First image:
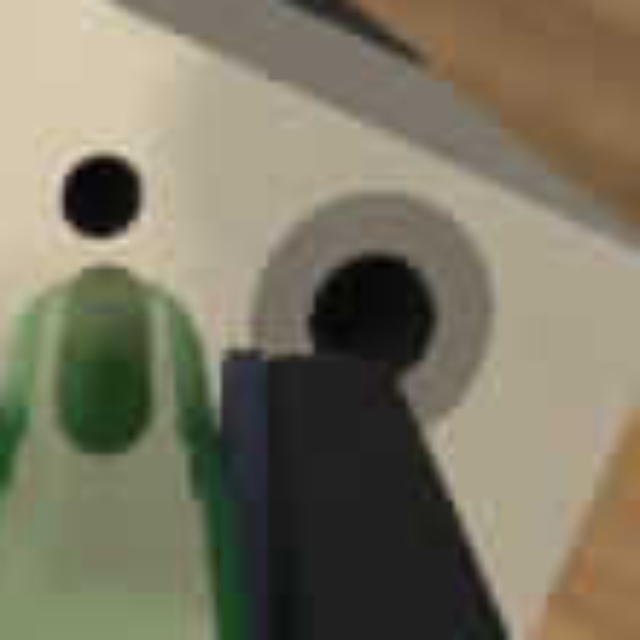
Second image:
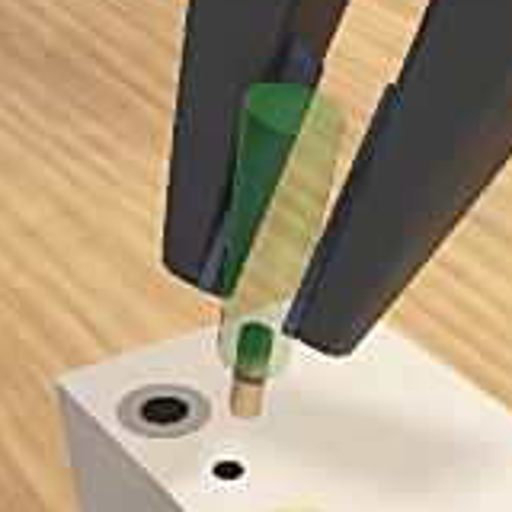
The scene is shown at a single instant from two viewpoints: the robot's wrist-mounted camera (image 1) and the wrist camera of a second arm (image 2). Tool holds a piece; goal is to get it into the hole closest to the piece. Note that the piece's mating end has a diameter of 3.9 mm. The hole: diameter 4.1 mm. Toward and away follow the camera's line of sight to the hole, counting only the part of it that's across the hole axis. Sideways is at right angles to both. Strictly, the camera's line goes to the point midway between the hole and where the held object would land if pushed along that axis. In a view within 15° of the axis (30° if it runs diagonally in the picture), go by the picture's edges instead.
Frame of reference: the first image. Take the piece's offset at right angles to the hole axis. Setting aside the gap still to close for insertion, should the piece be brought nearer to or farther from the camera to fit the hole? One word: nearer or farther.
nearer
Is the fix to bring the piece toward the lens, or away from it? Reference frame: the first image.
Toward the lens, 1.5 mm.
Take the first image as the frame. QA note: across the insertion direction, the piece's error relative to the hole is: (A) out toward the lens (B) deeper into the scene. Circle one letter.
B
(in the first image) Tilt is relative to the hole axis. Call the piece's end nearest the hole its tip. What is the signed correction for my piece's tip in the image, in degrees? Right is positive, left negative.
-9°
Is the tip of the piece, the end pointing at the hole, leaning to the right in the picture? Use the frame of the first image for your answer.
Yes
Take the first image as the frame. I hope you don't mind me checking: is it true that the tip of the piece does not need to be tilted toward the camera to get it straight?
No
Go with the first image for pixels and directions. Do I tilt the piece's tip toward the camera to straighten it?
Yes.
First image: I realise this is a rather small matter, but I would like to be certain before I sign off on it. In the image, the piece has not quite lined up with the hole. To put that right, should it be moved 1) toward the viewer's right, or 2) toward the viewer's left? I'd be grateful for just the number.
1
